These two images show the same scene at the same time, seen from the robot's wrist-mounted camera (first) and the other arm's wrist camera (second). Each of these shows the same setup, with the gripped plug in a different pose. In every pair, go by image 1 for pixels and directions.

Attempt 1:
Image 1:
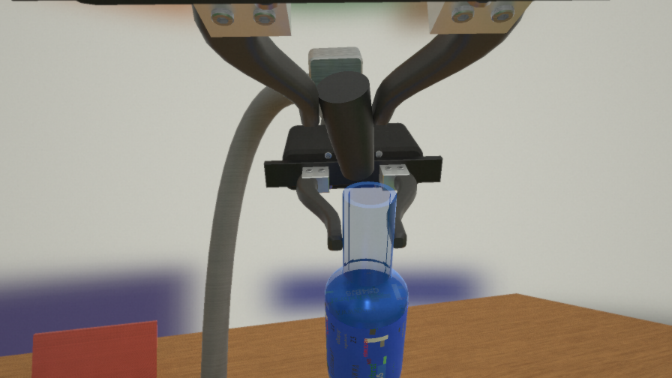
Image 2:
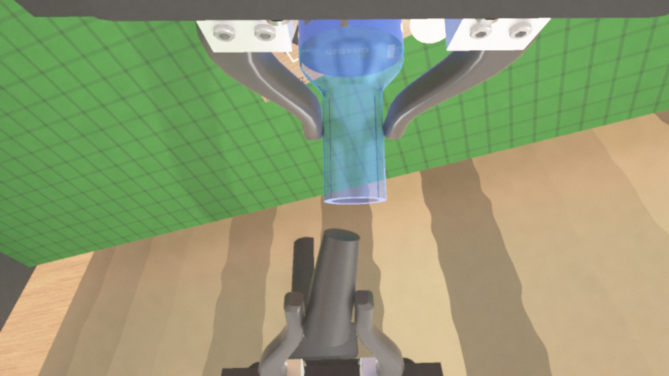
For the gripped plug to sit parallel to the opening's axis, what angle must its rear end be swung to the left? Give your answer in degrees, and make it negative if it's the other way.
-7.6
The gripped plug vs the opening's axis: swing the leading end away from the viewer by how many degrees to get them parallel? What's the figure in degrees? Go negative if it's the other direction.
-20.8
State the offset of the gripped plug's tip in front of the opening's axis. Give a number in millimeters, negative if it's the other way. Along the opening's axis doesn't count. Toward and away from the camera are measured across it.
0.7
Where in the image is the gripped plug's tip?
[357, 168]
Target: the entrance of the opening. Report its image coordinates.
[369, 194]
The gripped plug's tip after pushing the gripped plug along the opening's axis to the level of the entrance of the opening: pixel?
[357, 194]
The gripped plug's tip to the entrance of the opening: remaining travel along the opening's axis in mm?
12.8 mm

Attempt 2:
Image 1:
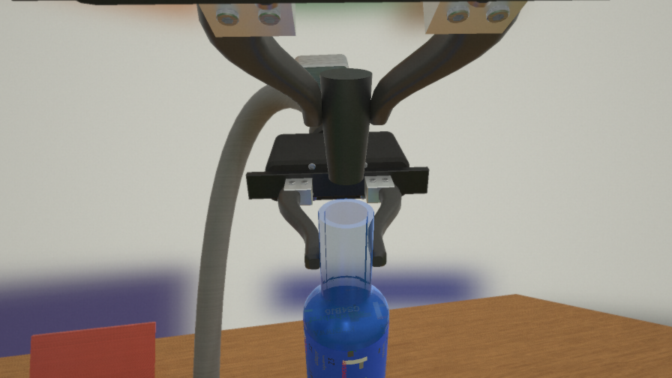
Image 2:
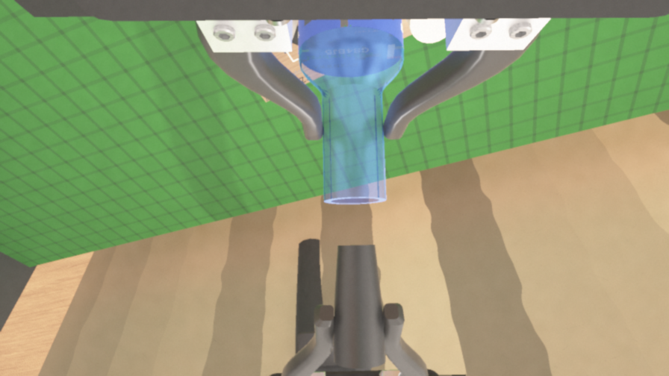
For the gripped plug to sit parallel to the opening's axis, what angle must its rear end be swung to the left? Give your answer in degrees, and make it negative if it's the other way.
0.0
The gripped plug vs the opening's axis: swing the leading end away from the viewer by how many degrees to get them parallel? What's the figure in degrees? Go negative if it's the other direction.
0.0
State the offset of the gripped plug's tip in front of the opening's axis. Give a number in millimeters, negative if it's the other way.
0.0
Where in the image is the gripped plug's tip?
[346, 177]
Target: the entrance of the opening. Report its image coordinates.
[346, 212]
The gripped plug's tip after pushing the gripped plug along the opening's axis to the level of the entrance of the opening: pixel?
[346, 212]
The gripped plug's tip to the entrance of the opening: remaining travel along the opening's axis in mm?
16.9 mm
